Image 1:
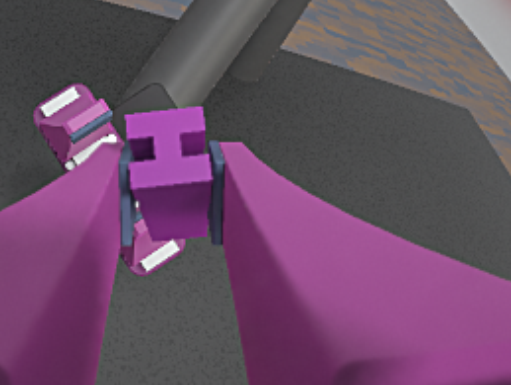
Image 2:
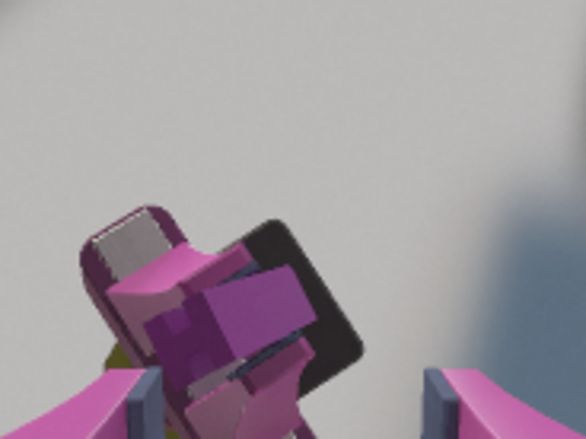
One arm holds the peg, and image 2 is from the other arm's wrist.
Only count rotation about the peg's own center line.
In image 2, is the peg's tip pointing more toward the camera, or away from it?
toward

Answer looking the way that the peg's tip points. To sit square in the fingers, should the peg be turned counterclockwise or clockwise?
clockwise

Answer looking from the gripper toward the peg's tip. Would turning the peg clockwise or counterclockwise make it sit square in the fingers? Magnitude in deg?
6° clockwise
